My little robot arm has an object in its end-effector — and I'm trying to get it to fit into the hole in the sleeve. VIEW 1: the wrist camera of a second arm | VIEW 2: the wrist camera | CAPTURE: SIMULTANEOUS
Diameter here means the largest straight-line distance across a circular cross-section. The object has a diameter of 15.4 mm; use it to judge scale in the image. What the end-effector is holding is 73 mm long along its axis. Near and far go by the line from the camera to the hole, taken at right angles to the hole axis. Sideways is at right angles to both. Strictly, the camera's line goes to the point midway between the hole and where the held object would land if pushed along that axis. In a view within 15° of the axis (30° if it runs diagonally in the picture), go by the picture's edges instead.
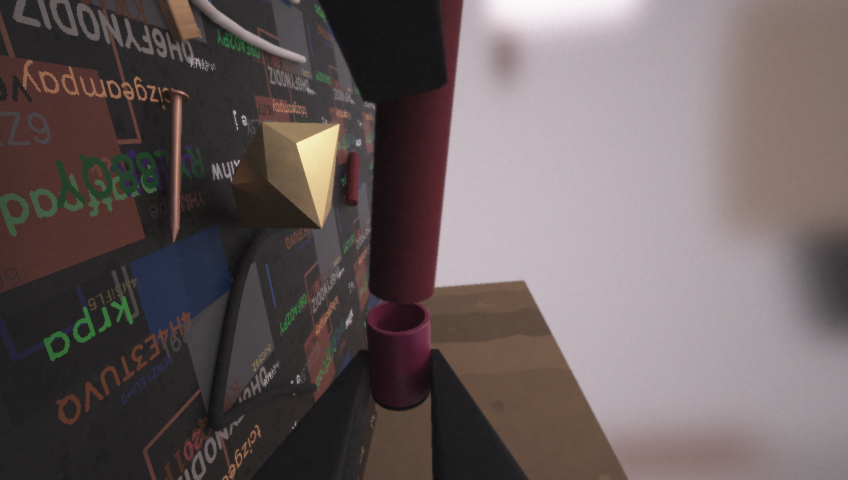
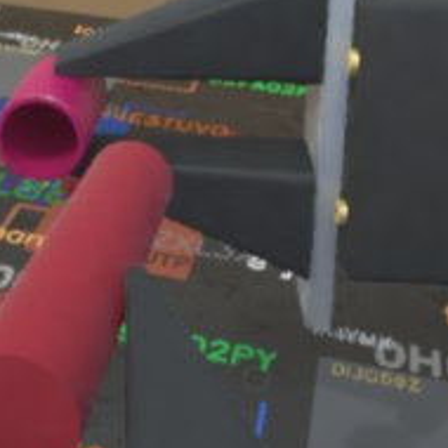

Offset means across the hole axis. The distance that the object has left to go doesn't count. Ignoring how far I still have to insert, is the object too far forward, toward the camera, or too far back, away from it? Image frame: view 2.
It's too far forward.
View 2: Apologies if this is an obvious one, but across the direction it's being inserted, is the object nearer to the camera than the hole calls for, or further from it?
nearer
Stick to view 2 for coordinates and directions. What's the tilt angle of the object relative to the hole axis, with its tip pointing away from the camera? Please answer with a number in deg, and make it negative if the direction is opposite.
4
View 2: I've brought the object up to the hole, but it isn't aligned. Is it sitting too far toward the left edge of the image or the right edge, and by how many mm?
The right edge, 20 mm
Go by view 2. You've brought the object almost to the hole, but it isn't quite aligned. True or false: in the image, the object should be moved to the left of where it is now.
True
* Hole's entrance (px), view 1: (398, 315)
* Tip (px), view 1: (401, 287)
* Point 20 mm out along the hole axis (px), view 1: (395, 256)
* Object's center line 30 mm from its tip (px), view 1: (410, 158)
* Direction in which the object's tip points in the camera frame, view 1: [-0.08, 0.94, 0.34]
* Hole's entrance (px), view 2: (39, 139)
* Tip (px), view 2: (131, 181)
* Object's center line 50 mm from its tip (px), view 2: (64, 314)
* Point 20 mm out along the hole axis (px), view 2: (14, 181)
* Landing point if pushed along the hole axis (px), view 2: (146, 133)
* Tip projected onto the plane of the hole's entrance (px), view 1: (404, 364)
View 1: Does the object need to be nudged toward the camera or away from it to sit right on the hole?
Away from it
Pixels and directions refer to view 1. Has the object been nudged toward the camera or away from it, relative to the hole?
Toward it
